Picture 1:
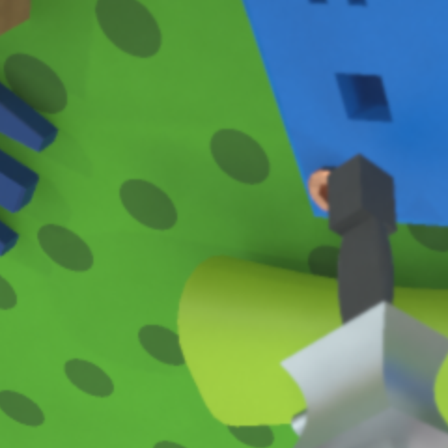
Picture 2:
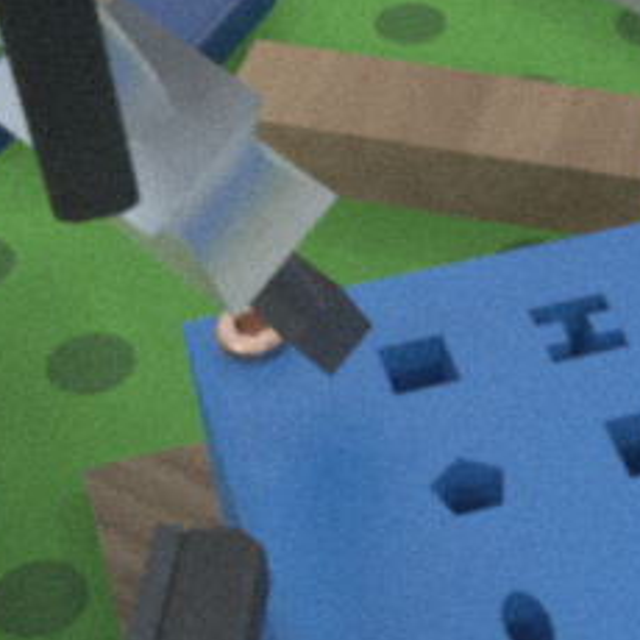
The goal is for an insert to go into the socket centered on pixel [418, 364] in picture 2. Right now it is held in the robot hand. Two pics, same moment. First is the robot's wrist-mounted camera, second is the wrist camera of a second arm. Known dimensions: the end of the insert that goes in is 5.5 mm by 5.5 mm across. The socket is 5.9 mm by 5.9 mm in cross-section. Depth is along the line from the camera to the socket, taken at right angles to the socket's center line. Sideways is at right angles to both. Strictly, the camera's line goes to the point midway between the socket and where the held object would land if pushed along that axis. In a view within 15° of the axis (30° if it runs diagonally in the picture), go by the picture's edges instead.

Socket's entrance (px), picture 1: (364, 97)
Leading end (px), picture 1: (360, 174)
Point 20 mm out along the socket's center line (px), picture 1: (289, 174)
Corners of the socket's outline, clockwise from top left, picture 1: (334, 72), (381, 75), (393, 122), (348, 119)
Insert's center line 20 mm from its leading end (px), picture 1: (366, 303)
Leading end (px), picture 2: (329, 334)
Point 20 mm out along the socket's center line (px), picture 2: (406, 179)
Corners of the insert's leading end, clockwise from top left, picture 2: (326, 291), (375, 326), (332, 378), (284, 342)
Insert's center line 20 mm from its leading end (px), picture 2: (239, 236)
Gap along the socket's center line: 5.7 mm
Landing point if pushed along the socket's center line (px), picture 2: (335, 383)
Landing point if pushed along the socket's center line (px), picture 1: (379, 153)

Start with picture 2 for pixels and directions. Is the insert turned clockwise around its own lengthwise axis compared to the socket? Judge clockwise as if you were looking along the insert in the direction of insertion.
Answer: No

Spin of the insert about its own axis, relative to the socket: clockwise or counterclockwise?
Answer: Counterclockwise

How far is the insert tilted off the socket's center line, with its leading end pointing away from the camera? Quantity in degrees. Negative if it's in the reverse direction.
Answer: 23.7

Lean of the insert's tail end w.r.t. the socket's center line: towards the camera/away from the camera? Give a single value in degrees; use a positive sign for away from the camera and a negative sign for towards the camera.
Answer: -23.7

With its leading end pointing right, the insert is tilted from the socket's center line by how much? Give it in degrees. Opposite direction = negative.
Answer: 15.1

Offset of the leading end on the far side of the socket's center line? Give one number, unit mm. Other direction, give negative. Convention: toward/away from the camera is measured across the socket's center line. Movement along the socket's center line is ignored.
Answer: -1.4

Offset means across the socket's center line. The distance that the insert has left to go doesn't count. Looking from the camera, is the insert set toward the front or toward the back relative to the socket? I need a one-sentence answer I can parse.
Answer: It is set toward the front.

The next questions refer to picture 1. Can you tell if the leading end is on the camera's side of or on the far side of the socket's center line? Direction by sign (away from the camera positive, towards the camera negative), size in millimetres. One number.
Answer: 4.9

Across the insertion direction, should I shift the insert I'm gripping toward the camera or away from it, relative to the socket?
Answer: I should shift it toward the camera.
